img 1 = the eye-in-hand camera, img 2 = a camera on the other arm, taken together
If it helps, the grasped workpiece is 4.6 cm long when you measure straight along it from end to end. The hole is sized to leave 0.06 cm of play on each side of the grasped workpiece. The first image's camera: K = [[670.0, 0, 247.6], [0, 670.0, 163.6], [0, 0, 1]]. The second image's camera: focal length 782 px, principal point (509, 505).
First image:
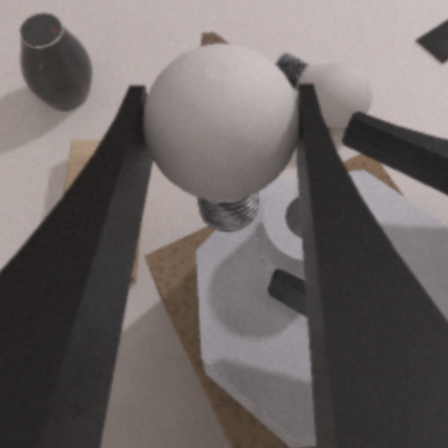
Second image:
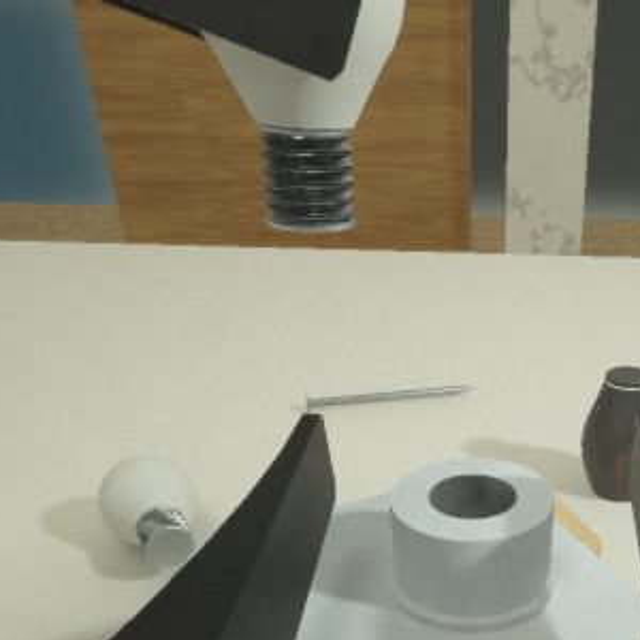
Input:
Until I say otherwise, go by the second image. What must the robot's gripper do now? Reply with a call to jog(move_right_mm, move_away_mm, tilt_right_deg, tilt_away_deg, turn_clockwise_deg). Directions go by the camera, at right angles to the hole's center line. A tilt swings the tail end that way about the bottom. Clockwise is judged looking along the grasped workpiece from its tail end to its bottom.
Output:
jog(23.4, -15.5, -3, -1, 0)
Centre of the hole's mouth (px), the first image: (311, 216)
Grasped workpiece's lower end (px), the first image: (228, 206)
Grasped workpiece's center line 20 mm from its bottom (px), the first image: (224, 156)
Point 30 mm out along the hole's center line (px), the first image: (318, 164)
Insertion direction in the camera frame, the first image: [0.02, 0.51, 0.86]
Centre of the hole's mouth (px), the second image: (472, 495)
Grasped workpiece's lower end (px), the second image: (311, 223)
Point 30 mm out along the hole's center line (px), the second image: (472, 323)
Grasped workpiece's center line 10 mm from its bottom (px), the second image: (307, 153)
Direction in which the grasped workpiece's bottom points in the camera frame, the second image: [-0.06, 0.86, 0.50]
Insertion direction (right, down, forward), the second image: [-0.02, 0.86, 0.52]
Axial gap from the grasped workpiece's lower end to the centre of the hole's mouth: 41.4 mm
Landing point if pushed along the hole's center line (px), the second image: (336, 459)
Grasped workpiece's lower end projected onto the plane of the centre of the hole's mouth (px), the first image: (235, 274)
